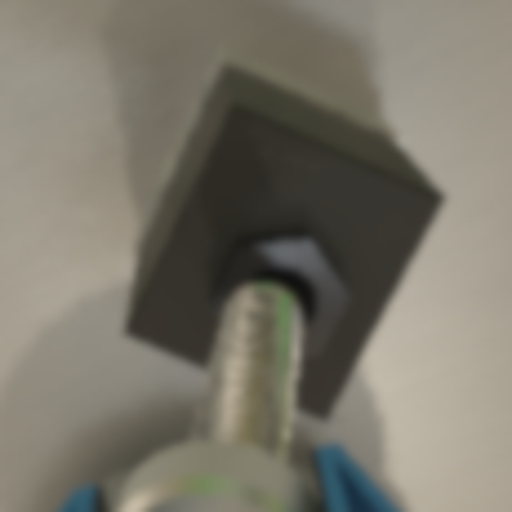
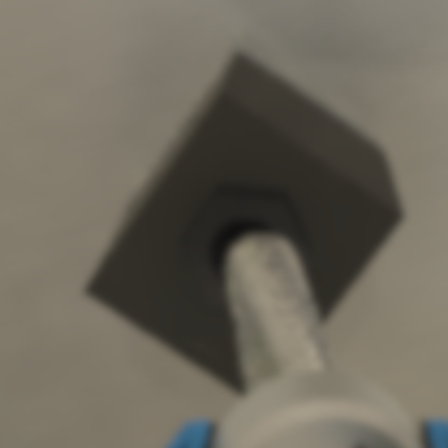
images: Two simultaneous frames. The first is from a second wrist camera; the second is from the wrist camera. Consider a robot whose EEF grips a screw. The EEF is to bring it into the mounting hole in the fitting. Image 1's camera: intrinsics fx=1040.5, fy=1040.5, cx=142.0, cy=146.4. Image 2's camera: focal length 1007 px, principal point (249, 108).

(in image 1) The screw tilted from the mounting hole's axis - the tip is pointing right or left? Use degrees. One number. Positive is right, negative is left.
8
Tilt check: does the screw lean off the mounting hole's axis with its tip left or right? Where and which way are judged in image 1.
Right
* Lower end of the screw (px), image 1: (263, 317)
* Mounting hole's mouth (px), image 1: (279, 301)
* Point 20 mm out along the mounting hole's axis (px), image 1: (290, 351)
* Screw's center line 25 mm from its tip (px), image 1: (249, 389)
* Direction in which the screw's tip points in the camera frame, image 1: [0.19, -0.24, 0.95]
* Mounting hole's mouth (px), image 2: (245, 254)
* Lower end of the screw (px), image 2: (261, 267)
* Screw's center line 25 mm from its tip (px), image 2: (278, 331)
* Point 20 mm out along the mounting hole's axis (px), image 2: (238, 301)
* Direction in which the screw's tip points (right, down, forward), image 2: [-0.08, -0.21, 0.97]
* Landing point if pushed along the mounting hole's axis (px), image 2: (263, 254)
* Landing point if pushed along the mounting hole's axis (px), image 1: (261, 304)
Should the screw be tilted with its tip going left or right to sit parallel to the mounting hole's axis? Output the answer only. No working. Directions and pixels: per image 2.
Right
